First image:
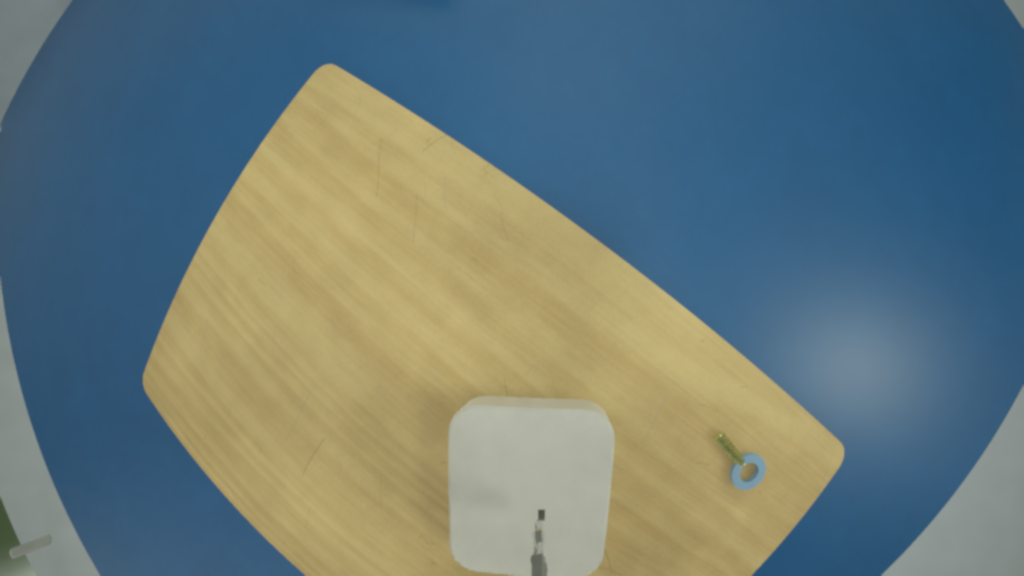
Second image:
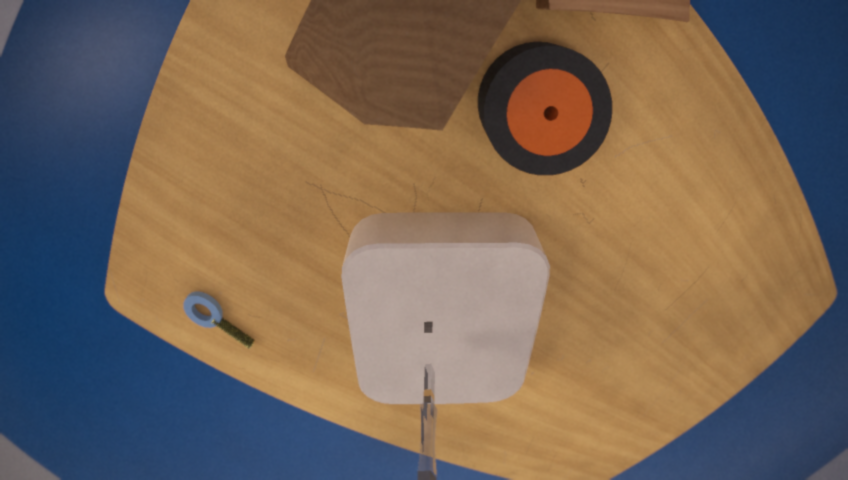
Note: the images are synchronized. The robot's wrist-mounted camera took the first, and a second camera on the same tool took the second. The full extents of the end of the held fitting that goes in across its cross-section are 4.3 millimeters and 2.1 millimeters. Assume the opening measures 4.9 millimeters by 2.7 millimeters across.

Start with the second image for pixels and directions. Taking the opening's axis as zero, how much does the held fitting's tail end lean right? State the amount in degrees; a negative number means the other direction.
-2
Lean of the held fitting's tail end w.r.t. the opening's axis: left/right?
left
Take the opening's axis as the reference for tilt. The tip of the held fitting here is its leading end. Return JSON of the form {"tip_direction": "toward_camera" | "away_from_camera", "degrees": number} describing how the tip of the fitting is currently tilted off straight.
{"tip_direction": "toward_camera", "degrees": 8}
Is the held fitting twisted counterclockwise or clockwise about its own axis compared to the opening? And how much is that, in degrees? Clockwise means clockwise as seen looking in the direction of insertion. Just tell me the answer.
counterclockwise, 14°
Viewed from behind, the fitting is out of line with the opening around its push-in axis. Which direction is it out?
Counterclockwise
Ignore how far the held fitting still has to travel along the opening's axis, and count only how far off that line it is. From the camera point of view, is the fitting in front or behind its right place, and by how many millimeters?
Behind, 3.1 mm
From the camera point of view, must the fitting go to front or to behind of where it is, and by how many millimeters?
To front, 3.1 mm
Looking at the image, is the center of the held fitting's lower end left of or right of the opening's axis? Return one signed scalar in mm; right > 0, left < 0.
+0.1
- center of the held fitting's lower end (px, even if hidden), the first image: (539, 525)
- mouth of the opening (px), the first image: (541, 515)
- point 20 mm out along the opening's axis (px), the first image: (538, 541)
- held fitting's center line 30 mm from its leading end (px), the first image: (539, 560)
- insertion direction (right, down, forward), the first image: [0.11, 0.05, 0.99]
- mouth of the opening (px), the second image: (428, 327)
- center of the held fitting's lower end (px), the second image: (429, 366)
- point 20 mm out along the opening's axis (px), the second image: (429, 376)
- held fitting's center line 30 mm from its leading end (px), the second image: (427, 463)
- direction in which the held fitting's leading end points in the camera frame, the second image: [0.03, -0.65, 0.76]
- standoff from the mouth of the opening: 13.7 mm
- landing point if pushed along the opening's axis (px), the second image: (428, 334)
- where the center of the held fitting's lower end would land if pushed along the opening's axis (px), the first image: (541, 508)
